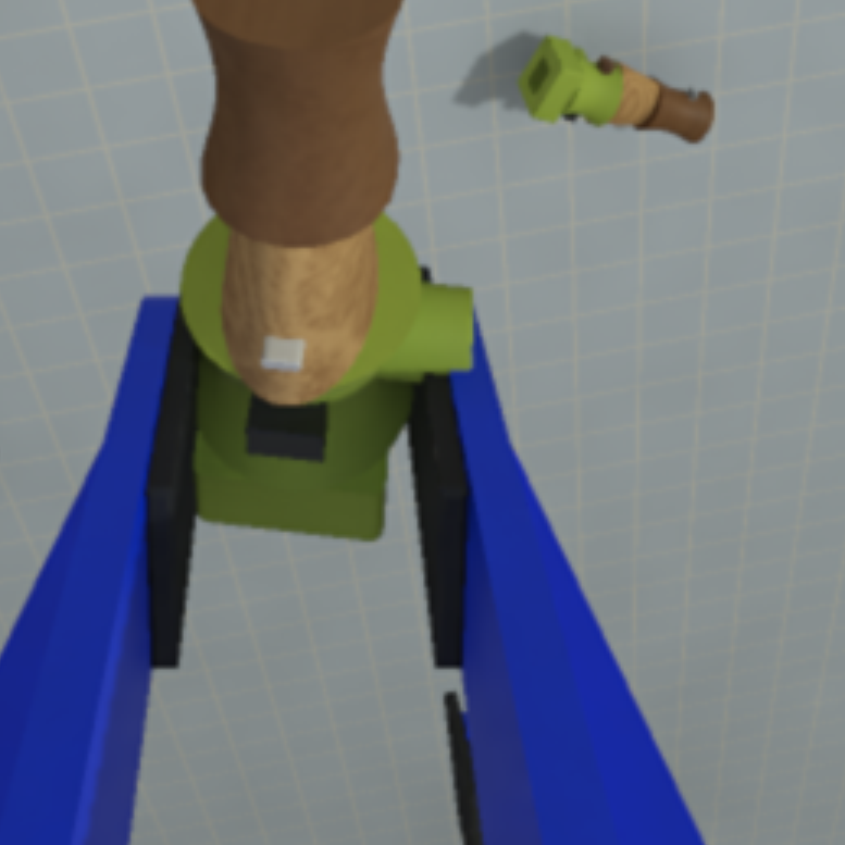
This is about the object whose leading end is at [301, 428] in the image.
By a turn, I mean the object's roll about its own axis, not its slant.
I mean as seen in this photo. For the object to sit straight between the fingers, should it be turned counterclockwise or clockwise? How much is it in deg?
Counterclockwise, 7°
